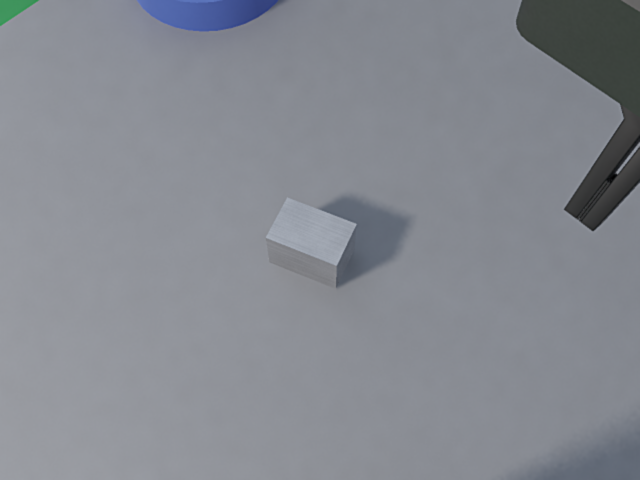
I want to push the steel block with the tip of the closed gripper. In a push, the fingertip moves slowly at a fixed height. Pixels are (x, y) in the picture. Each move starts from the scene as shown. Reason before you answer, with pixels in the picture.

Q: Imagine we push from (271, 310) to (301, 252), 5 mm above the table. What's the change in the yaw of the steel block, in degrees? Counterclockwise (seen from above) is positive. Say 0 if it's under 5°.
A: Center of mass: (311, 243)
Looking along the push, its line passes 5 mm left of the center of mass.
Pushing on the left turns it clockwise.
Answer: -22

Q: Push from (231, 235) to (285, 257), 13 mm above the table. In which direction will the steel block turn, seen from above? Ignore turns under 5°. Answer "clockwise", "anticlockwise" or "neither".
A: Center of mass: (311, 243)
Looking along the push, its line passes 12 mm right of the center of mass.
Pushing on the right turns it counterclockwise.
Answer: anticlockwise
